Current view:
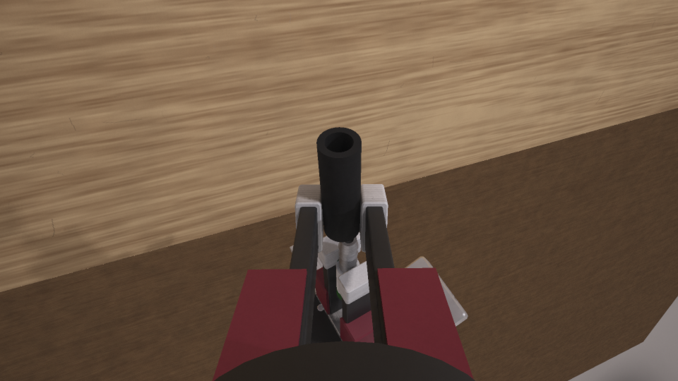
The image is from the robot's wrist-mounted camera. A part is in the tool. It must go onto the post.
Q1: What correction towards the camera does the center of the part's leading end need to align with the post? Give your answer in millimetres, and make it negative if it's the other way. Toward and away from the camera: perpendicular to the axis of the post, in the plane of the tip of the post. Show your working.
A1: Leading end at (341, 227), post at (348, 238)
Gap along the axis ≈ 16.3 mm
Pushed straight on, it lands at (342, 244)
Its miss has a component of 6.1 px towards the camera
Scale that way ≈ 2.03 px/mm
Offset = 6.1 / 2.03 = 3.0 mm
=> -3.0
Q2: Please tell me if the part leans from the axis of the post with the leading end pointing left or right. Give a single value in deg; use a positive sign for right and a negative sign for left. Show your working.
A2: Leading end at (341, 227)
30 mm back along its center line: (340, 178)
If it were straight, that would be at (341, 188)
The difference has a component of 1.7 px left
At about 2.78 px/mm, that's 1.7 / 2.78 = 0.6 mm
Its rear end leans asin(0.6 / 30) = 1° that way, so its leading end points right
=> 1
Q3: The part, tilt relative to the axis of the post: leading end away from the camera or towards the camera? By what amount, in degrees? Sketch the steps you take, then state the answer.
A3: If it were straight, the part would be seen about 28° from end-on
It's seen about 36° from end-on
Its rear end leans 36 - 28 = 8° away from the camera, so its leading end points towards the camera
=> towards, 8 degrees
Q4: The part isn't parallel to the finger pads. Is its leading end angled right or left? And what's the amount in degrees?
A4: right, 1 degree
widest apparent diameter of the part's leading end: 36 px
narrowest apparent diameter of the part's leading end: 29 px
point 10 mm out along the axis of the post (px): (348, 228)
